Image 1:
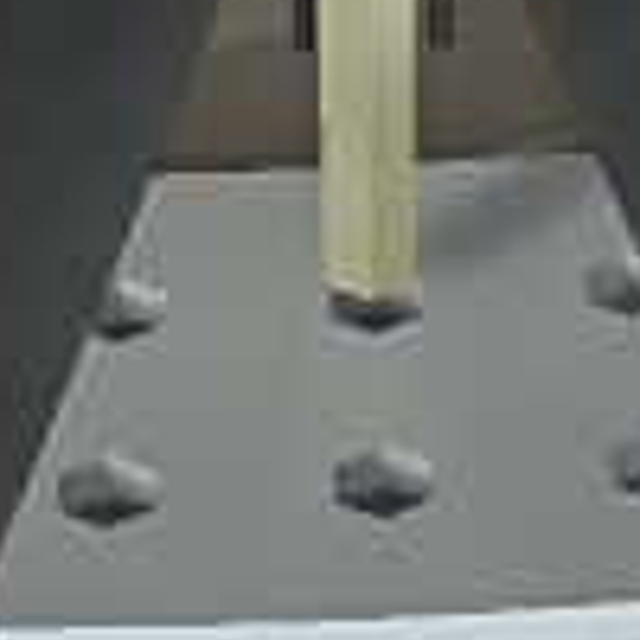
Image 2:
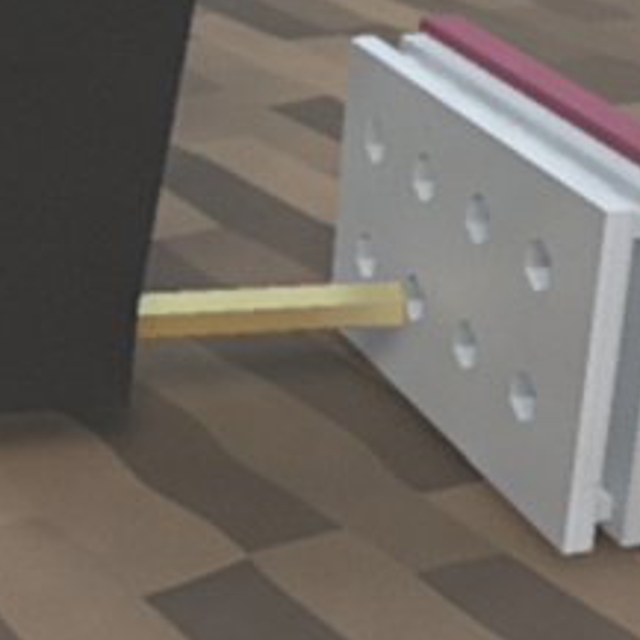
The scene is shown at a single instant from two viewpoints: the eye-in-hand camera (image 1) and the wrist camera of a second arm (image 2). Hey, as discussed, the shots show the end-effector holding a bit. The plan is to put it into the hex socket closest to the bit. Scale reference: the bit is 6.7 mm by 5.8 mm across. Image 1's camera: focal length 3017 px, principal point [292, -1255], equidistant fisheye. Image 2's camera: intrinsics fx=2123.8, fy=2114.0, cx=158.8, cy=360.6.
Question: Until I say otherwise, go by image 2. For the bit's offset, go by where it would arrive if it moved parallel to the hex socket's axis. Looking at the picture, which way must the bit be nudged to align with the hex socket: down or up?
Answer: Up

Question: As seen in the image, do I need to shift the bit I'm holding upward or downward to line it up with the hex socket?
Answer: upward

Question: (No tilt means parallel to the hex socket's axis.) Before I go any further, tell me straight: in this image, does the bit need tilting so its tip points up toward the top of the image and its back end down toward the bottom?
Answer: Yes
